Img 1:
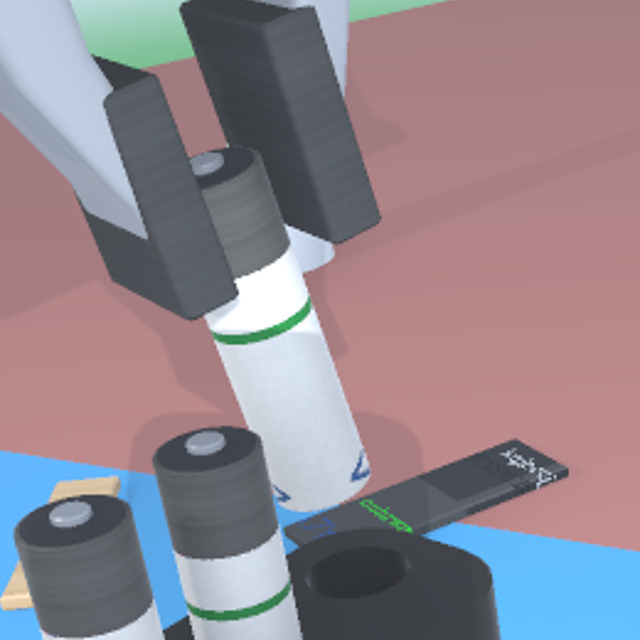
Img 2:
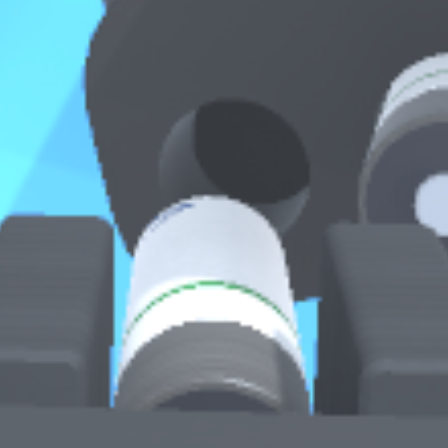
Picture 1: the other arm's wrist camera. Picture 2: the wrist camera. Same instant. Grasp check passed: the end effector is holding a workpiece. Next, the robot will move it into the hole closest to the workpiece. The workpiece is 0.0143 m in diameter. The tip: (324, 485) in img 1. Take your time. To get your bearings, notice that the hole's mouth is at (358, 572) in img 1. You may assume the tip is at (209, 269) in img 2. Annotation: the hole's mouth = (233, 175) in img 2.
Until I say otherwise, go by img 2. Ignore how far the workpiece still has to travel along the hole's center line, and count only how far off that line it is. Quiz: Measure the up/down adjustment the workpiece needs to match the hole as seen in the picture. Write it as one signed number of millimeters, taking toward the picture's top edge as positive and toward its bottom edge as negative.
+6.5 mm

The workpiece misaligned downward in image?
Yes

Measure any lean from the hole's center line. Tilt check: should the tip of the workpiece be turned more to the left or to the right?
right

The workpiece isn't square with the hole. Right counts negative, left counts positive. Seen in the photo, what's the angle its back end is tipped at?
-9°

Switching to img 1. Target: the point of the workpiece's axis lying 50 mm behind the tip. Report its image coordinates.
(206, 168)

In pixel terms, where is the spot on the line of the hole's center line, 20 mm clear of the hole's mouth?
(336, 449)

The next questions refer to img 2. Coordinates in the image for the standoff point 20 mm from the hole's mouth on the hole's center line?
(200, 223)

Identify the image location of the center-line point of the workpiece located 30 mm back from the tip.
(211, 378)

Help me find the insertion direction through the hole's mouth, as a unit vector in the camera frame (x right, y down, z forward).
[0.18, -0.30, 0.94]

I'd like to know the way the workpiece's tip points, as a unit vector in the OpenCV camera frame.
[0.02, -0.32, 0.95]

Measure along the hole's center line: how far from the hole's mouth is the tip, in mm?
12.0 mm

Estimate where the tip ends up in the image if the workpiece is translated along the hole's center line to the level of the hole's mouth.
(228, 238)

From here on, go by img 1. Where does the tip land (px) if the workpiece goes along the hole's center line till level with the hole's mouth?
(337, 556)

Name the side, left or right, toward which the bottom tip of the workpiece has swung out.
right

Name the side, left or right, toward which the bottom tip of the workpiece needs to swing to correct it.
left
